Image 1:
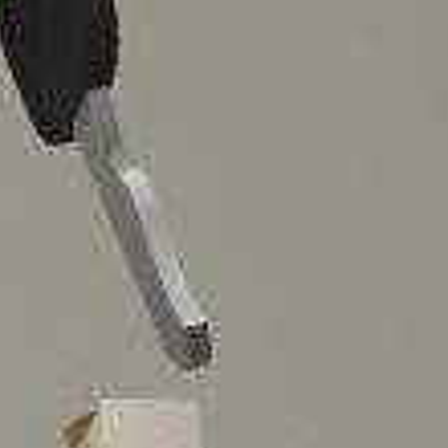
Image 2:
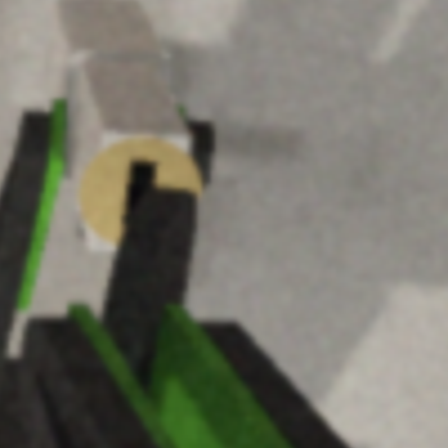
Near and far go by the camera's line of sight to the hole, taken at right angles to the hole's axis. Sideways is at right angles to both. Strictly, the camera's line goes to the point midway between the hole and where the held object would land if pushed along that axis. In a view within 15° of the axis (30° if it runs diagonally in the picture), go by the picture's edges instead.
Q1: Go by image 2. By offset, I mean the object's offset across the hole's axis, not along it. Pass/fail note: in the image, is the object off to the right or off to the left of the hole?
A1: Off to the right

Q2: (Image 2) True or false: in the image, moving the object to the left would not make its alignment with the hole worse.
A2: True

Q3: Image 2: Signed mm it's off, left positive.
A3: -8 mm

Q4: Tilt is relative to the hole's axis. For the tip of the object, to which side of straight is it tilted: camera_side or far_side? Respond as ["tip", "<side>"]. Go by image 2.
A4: ["tip", "far_side"]

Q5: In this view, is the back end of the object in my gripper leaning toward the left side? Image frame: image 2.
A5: Yes
